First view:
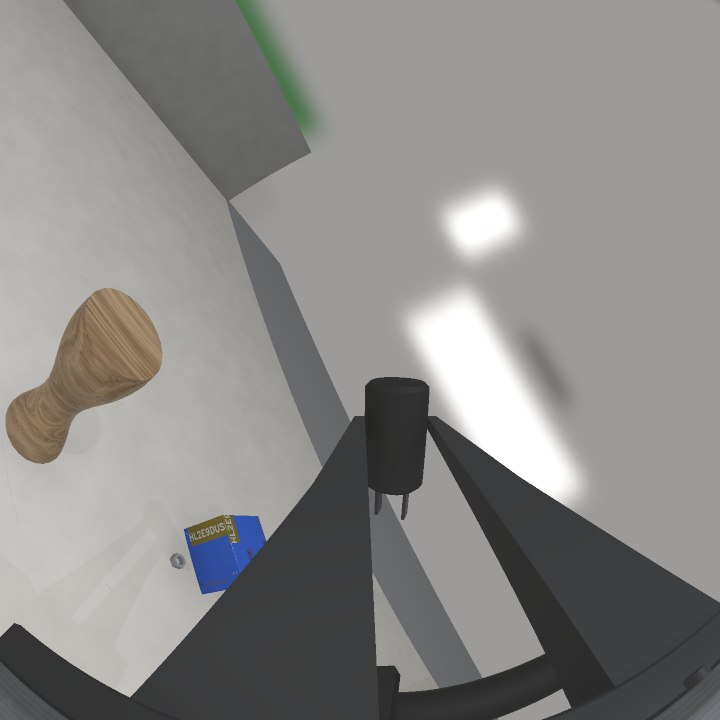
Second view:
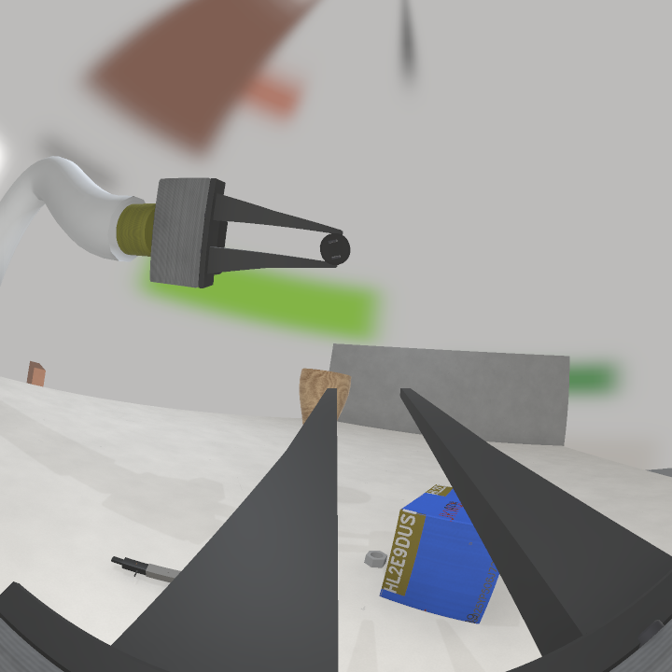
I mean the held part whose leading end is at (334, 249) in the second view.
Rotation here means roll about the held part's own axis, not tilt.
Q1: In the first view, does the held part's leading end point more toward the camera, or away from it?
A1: away

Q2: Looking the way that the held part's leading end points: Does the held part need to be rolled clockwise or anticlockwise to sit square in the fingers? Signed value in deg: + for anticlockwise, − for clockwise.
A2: 21

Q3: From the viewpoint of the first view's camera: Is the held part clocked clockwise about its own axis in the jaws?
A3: yes

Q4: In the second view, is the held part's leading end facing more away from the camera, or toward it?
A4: toward
